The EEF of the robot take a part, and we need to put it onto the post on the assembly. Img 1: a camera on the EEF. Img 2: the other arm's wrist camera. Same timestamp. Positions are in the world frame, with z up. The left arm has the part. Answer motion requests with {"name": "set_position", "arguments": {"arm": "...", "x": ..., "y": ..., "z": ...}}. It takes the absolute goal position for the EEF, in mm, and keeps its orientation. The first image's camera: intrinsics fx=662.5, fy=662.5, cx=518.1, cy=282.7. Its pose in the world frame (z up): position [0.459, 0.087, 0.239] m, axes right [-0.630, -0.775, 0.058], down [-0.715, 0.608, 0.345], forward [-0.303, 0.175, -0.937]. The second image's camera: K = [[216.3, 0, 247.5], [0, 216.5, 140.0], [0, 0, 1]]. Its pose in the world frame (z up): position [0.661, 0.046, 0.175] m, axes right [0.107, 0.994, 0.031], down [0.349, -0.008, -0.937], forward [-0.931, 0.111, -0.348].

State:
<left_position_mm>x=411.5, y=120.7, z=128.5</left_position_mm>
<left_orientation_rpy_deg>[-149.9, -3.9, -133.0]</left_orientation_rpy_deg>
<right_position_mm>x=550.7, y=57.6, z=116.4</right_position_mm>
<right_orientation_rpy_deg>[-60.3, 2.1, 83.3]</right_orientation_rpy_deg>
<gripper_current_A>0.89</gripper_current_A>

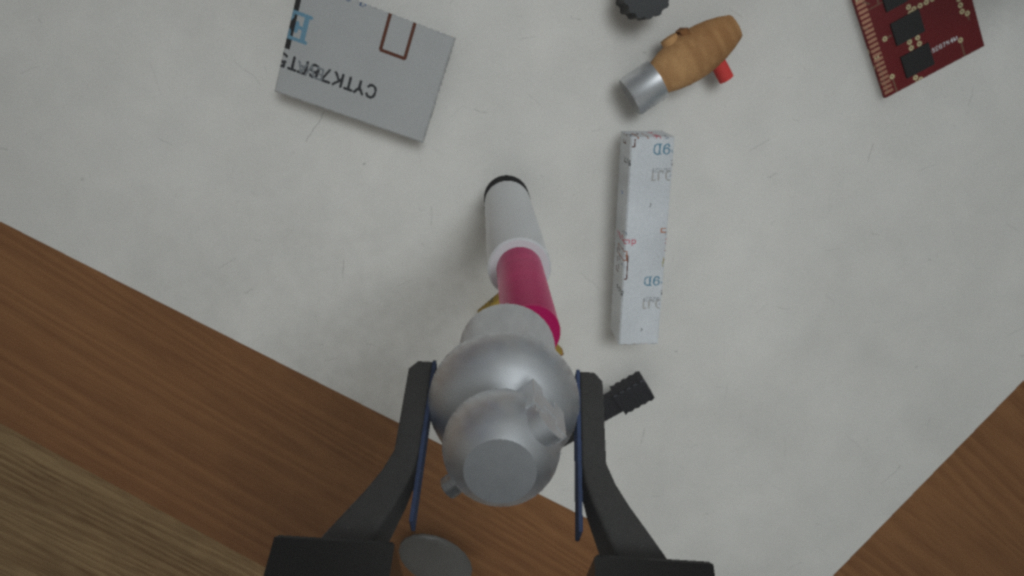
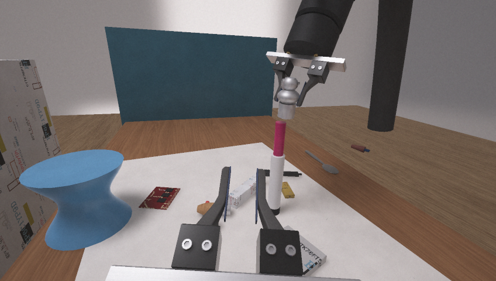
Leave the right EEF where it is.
{"name": "set_position", "arguments": {"arm": "right", "x": 550.7, "y": 57.6, "z": 116.4}}
